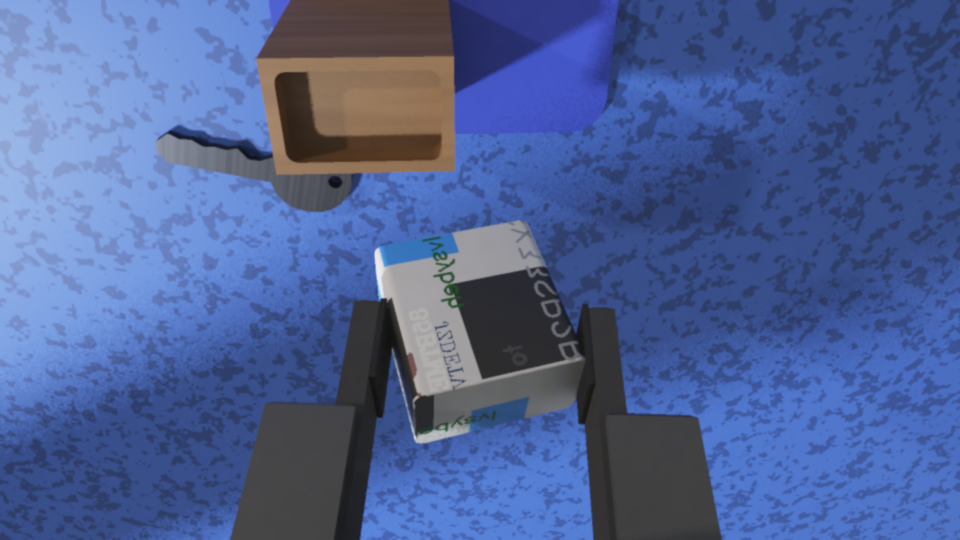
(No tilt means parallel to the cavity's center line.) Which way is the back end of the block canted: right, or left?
It's canted right.

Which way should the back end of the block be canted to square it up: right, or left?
It should be canted left.

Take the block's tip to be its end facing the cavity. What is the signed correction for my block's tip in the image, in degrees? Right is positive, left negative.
15°

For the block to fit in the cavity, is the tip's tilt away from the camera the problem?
No

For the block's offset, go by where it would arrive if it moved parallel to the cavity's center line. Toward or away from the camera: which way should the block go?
Toward the camera

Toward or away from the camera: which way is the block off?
Away from the camera

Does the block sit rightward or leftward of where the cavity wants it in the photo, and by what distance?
Rightward, 20.1 mm
